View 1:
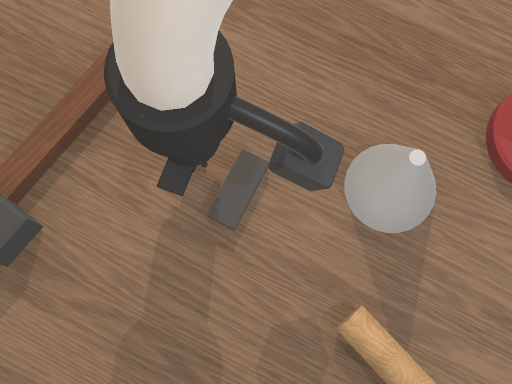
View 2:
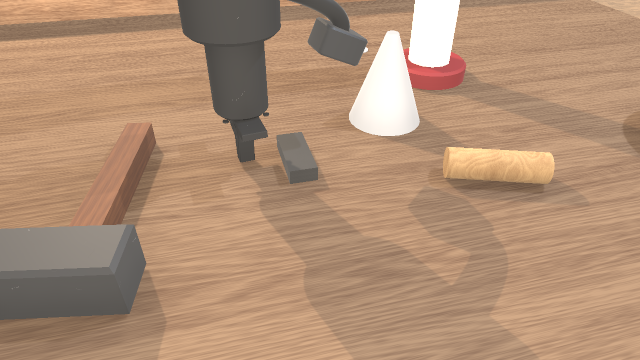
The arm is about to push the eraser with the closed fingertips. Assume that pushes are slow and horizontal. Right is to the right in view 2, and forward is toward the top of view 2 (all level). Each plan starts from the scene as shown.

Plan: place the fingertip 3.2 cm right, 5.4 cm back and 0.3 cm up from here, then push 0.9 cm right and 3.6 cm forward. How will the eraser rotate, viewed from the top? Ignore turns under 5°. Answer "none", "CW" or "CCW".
CCW

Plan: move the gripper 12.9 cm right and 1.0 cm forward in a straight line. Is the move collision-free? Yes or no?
No

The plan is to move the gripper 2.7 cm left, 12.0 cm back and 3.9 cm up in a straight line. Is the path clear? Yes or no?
Yes

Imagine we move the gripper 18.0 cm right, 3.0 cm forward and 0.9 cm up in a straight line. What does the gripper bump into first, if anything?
The eraser

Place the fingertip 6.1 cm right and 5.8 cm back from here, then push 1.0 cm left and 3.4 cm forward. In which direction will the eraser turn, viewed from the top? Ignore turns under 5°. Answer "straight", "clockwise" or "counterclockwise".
straight
